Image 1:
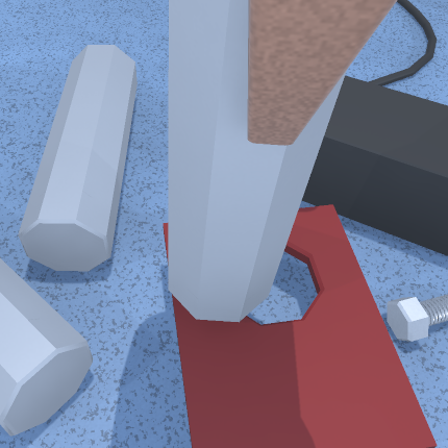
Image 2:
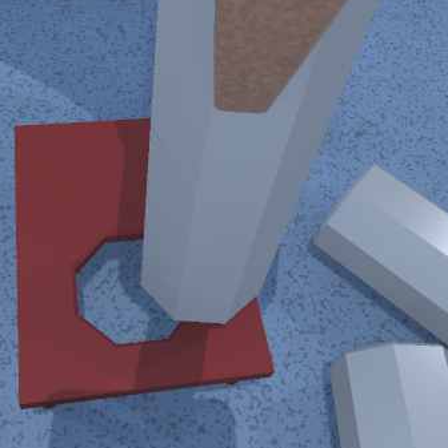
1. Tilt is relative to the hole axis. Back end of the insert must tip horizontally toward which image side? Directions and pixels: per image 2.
Right
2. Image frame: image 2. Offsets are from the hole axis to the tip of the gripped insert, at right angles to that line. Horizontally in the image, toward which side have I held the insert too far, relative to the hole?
The right.
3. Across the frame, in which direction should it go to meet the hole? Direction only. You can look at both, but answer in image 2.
left
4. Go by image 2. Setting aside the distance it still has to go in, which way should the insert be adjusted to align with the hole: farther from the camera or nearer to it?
Nearer
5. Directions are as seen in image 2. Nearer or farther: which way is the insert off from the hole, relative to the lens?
Farther
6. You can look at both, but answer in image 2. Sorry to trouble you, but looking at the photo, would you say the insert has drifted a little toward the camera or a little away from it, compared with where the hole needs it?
away
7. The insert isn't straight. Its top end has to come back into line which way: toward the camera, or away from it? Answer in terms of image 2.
toward
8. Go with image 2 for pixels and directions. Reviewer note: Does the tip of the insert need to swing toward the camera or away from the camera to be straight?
The tip needs to swing 3° away from the camera.
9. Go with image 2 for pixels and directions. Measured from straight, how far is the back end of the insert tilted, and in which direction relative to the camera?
3°, away from the camera
